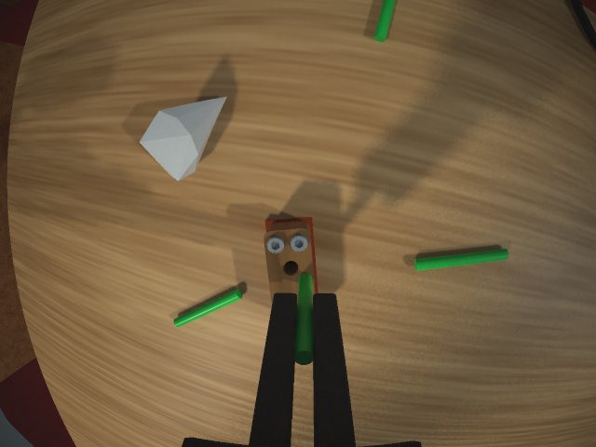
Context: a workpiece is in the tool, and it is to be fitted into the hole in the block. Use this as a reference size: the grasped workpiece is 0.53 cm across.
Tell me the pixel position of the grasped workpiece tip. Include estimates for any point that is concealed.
[305, 278]
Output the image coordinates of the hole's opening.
[291, 267]
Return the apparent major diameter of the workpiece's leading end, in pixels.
13 px
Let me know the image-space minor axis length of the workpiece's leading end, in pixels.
12 px
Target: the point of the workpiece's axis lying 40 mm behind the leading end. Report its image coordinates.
[304, 341]
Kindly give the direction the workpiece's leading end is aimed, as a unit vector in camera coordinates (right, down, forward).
[0.03, -0.30, 0.95]
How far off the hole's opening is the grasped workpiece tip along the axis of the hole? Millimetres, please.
0.4 mm
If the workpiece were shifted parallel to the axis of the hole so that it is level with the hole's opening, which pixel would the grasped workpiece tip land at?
[305, 278]
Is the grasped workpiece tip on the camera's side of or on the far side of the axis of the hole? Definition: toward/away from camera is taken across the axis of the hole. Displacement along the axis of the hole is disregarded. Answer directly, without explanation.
Far side
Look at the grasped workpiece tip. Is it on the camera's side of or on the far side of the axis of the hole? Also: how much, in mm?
Far side, 4.1 mm
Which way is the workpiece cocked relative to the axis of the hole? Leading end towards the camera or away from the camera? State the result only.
Towards
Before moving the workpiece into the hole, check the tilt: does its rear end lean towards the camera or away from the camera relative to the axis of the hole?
Away
